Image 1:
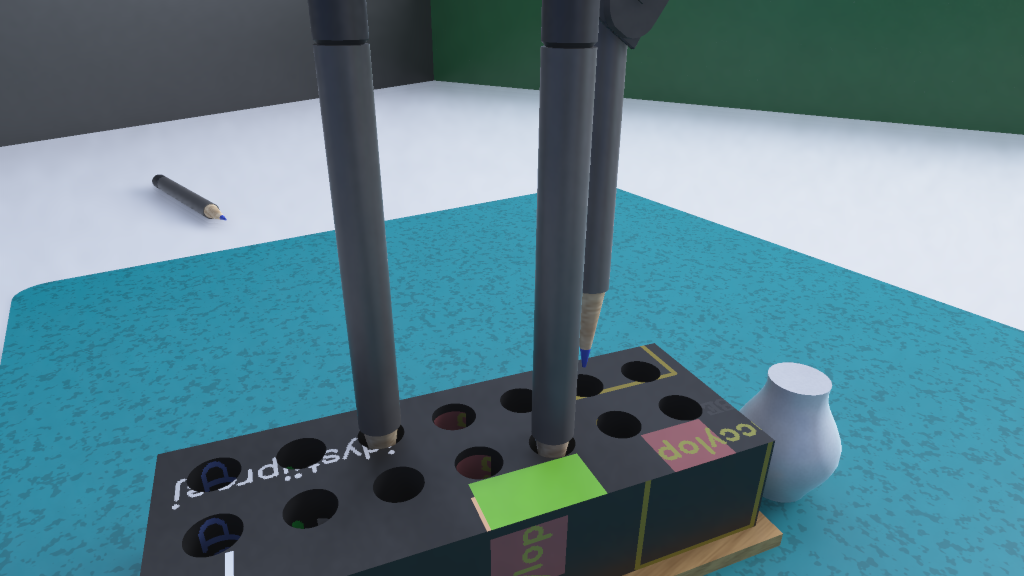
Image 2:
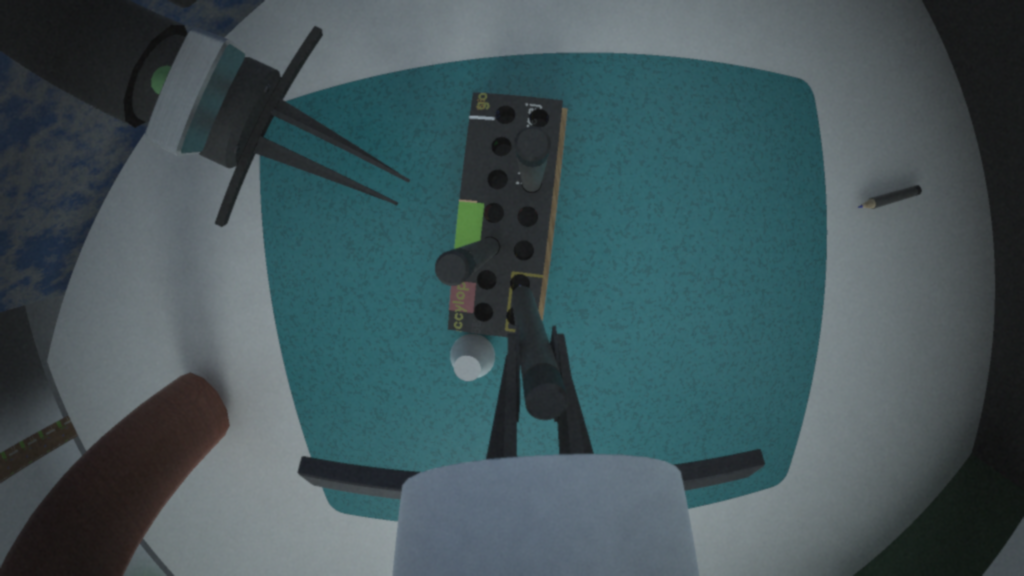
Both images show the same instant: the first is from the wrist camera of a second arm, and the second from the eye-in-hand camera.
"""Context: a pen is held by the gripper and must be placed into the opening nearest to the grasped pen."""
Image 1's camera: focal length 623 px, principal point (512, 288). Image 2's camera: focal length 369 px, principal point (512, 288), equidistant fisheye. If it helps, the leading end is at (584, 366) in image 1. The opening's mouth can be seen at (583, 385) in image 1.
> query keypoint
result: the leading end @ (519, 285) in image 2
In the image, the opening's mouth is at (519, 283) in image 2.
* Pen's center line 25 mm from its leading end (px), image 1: (589, 285)
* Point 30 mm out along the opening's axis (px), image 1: (589, 293)
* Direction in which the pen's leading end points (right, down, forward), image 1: [-0.02, 0.94, 0.33]
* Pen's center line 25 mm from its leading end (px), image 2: (522, 296)
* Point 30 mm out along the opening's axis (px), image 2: (518, 293)
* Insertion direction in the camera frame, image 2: [0.05, -0.17, 0.98]
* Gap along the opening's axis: 6.4 mm
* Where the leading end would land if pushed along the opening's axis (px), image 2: (520, 283)
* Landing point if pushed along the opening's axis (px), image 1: (582, 385)
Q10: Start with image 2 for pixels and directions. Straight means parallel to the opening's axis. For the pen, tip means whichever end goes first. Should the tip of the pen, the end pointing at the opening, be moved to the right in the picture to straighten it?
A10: Yes
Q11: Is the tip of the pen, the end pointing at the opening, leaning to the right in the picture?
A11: No
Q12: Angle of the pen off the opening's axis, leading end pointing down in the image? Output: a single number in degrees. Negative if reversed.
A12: -4
